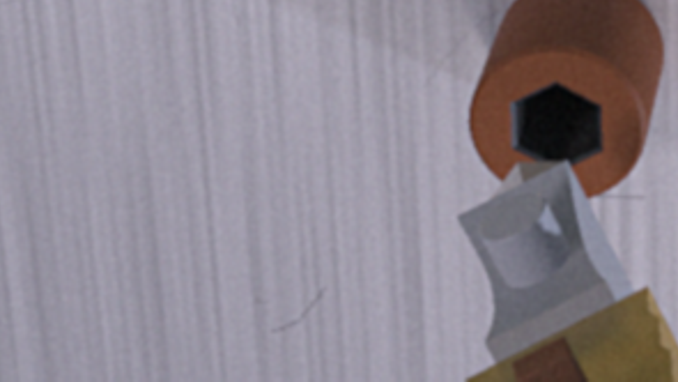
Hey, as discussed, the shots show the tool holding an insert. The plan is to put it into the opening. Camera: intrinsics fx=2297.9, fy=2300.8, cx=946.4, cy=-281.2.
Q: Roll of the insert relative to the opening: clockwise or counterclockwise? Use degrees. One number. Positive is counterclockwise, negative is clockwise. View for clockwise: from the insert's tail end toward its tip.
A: 23
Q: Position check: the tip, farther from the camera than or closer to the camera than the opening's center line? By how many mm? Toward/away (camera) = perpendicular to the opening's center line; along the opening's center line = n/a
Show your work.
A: Tip at [535, 196], opening at [556, 127]
Gap along the axis ≈ 10.2 mm
Pushed straight in, it lands at [556, 128]
Its miss has a component of 1.3 px farther from the camera
Scale that way ≈ 10.75 px/mm
Offset = 1.3 / 10.75 = 0.1 mm
Answer: farther, 0.1 mm
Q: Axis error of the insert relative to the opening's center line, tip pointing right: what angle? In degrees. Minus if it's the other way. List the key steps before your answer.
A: Tip at [535, 196]
20 mm back along its center line: [577, 338]
If it were straight, that would be at [487, 353]
The difference has a component of 81.1 px right
At about 14.55 px/mm, that's 81.1 / 14.55 = 5.6 mm
Its tail end leans asin(5.6 / 20) = 16° that way, so its tip points left
Answer: -16
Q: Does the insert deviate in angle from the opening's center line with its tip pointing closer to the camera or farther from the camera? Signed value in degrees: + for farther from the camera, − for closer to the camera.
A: 7
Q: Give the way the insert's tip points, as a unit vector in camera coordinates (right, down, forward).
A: [-0.30, -0.30, 0.90]
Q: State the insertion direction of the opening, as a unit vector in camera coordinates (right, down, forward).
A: [0.00, -0.35, 0.94]
